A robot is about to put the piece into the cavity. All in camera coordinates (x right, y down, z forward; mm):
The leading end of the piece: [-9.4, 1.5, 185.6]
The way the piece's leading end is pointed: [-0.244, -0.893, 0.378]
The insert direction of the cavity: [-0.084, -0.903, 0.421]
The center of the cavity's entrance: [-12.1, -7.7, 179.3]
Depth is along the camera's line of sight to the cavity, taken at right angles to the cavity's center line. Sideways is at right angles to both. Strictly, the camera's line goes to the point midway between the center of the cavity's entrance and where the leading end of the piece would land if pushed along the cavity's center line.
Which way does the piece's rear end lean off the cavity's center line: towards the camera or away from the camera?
Away
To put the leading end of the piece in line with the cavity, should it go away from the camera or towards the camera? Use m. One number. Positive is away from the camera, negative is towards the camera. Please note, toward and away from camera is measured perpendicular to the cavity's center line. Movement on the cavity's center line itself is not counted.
-0.0095
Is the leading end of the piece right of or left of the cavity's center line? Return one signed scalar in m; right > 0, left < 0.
0.0024
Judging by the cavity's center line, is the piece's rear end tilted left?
No
